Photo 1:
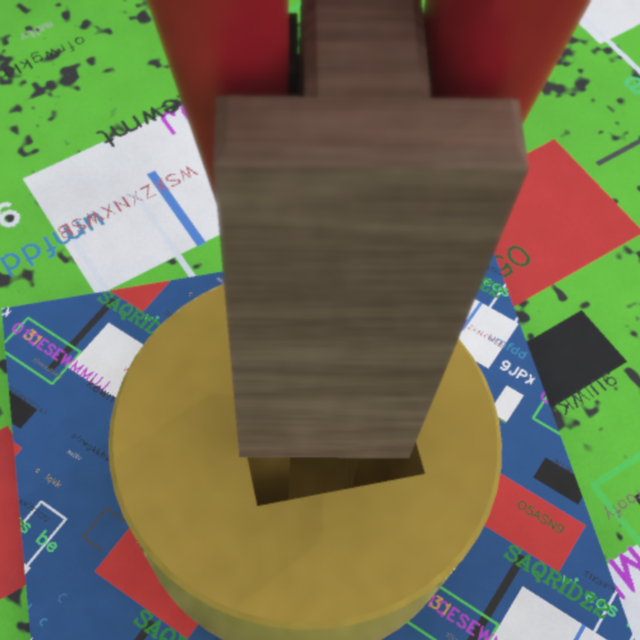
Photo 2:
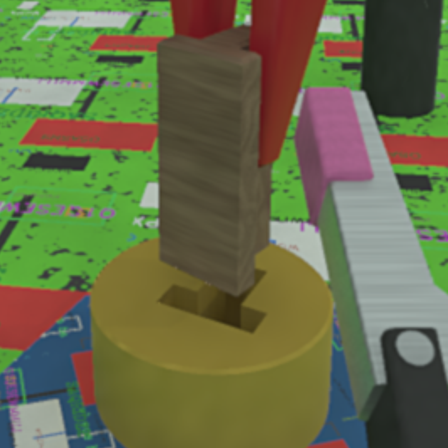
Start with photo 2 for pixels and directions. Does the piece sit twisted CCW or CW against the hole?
It sits twisted 12° CW.
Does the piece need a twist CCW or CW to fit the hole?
It needs a 12° twist CCW.
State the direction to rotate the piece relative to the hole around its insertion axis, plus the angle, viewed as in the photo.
counterclockwise, 12°
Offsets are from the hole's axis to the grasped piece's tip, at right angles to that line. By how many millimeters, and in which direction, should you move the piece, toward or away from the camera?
1.1 mm toward the camera
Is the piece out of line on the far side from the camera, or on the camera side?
On the far side from the camera, 1.1 mm.
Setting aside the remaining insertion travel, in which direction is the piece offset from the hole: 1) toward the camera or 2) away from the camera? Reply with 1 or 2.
2
